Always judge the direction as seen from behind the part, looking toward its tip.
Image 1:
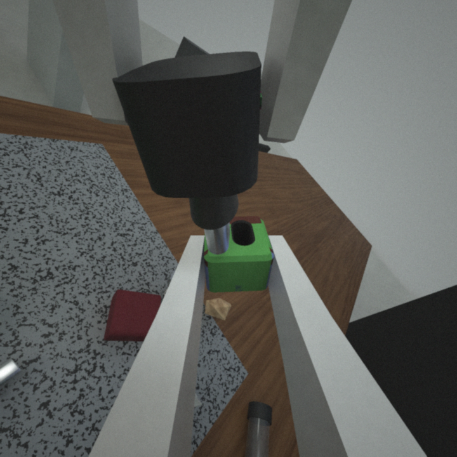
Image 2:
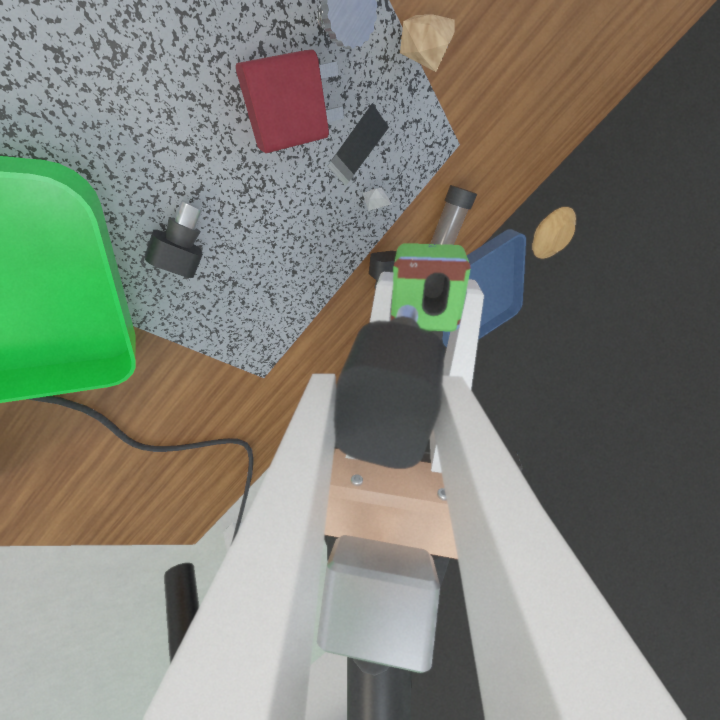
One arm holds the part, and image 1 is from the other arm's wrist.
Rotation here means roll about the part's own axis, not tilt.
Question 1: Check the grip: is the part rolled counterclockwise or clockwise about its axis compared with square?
clockwise
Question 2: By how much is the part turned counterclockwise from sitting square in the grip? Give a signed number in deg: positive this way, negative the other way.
-6.5
